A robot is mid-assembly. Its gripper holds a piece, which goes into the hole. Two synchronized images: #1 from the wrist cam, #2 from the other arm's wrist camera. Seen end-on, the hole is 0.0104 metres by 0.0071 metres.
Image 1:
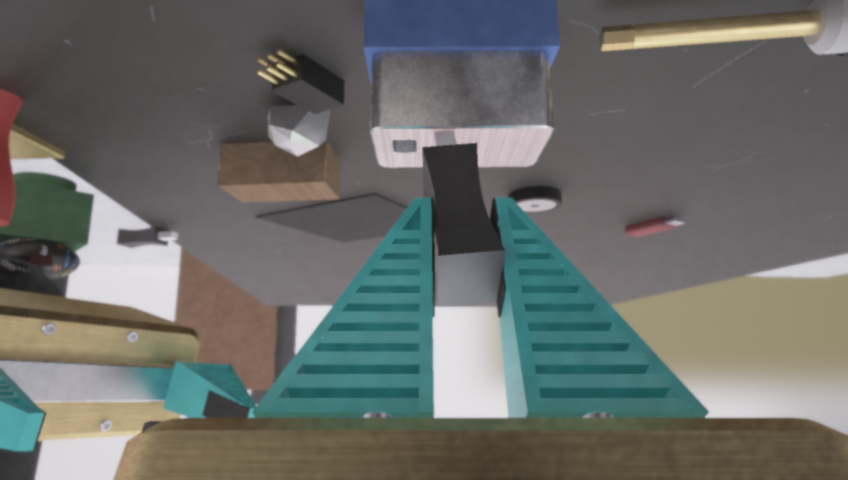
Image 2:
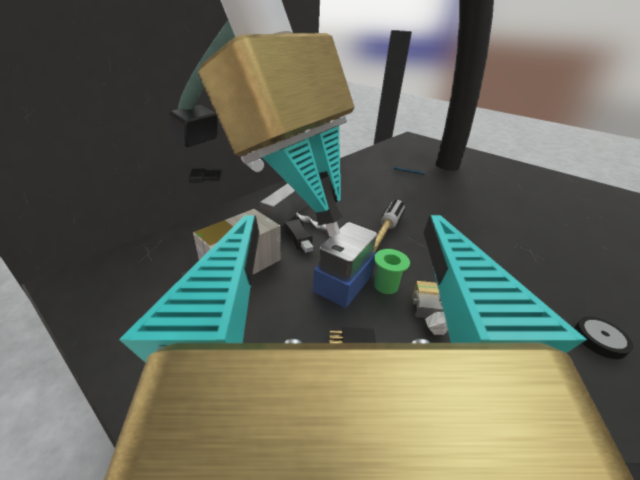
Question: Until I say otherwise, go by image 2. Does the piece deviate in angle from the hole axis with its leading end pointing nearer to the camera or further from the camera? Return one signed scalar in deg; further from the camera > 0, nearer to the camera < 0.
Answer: -20
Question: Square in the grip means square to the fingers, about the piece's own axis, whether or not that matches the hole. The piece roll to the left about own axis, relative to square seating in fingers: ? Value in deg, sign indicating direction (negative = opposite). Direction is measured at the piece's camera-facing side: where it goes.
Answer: -2
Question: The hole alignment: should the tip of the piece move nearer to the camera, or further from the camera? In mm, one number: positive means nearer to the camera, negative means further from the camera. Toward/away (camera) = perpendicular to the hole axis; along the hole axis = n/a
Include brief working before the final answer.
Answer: Image 2: leading end at [335, 234], hole at [337, 247]
Image 1: leading end at [443, 143], hole at [404, 146]
Let g be the gap along the axis, d the offset away from image 2's camera, and s the offset to the right in image 2
s ≈ -3.4 mm
In image 2 it looks 11.2 mm out along the axis: 0.81 g + 0.59 d = 11.2
In image 1 it looks 11.3 mm across the axis (right is positive): 0.87 d + 0.49 s = 11.3
Solving: g = 3.0 mm, d = 14.9 mm
Answer: 14.9
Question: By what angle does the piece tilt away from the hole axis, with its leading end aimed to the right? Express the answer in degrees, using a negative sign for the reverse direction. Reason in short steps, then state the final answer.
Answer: Leading end at [335, 234]
20 mm back along its center line: [327, 213]
If it were straight, that would be at [336, 215]
The difference has a component of 9.5 px to the left
At about 1.16 px/mm, that's 9.5 / 1.16 = 8.2 mm
Its rear end leans asin(8.2 / 20) = 24° that way, so its leading end points to the right
Answer: 24
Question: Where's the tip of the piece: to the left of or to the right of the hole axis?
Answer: left
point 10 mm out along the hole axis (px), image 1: [404, 177]
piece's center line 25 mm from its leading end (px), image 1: [455, 202]
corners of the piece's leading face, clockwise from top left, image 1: [434, 131], [453, 130], [453, 154], [434, 156]
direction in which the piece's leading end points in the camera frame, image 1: [-0.09, -0.73, 0.68]
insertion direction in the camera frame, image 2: [-0.06, 0.82, 0.58]
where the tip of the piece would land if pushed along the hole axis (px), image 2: [334, 237]
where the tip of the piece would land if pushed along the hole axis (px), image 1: [443, 133]
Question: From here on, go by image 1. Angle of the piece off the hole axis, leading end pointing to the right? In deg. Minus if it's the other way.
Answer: -5
